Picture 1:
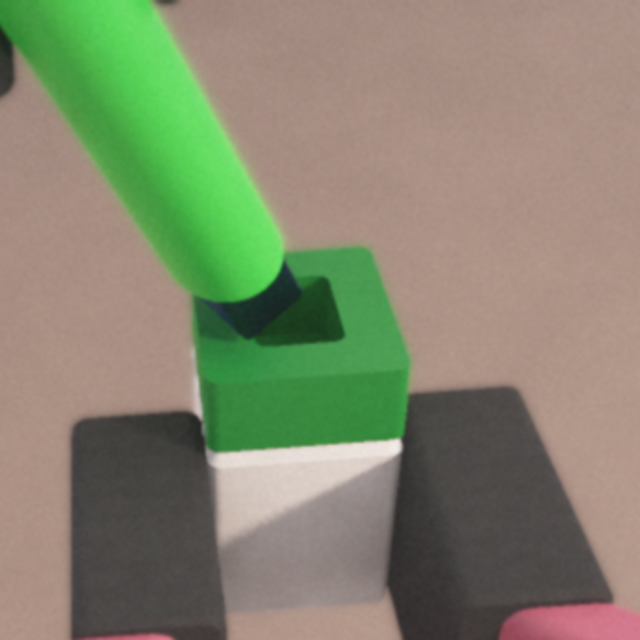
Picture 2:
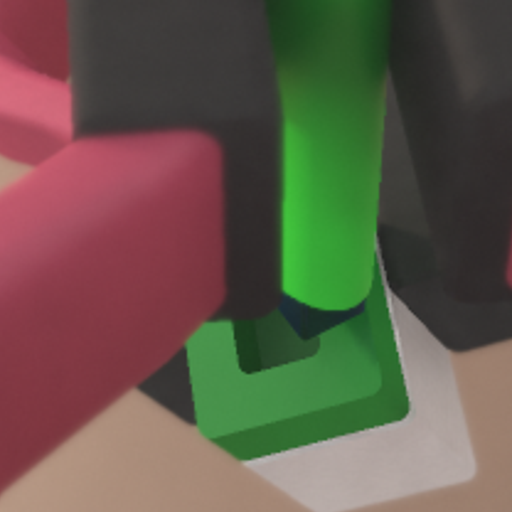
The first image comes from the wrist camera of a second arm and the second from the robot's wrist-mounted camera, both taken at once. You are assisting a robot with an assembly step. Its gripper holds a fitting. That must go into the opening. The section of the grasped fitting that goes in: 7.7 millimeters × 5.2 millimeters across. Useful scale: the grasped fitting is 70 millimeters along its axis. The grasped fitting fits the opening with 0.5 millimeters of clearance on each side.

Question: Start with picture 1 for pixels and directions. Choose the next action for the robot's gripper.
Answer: Tilt the fitting's rear end 22° to the right and 16° further from the camera, pivoting on its leading end. Turn it 25° clockwise, as seen from its rear end. Shift the fitting 3 mm to the right. Then slide it straight in.
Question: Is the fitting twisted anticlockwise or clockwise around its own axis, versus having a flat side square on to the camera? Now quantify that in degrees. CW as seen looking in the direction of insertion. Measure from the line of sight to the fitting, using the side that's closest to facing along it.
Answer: Anticlockwise, 12°
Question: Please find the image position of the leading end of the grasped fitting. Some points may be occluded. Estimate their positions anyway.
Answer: (248, 294)
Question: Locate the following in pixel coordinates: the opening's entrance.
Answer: (293, 309)
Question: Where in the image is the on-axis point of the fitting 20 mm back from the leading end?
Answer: (118, 83)
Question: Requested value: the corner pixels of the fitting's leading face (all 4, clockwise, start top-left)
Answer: (193, 293), (248, 246), (306, 295), (248, 344)
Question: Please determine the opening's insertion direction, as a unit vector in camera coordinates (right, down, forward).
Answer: [0.08, 0.73, 0.67]
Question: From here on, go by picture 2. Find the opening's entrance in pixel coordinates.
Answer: (271, 308)
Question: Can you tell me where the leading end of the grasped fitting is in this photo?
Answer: (304, 290)
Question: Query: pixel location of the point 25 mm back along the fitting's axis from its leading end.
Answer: (311, 40)
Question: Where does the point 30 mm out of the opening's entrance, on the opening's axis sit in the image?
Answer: (79, 137)
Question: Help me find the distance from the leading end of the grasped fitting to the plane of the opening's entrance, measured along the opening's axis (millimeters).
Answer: 2 mm
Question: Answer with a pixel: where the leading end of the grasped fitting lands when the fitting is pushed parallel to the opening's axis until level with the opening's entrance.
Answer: (312, 297)
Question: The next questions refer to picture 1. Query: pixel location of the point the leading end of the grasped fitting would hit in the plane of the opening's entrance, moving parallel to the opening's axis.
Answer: (248, 312)
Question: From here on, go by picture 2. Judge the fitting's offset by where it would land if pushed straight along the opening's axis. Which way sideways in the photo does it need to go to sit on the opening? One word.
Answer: left
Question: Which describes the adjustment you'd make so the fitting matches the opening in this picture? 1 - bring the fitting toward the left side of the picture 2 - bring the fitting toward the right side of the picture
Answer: 1
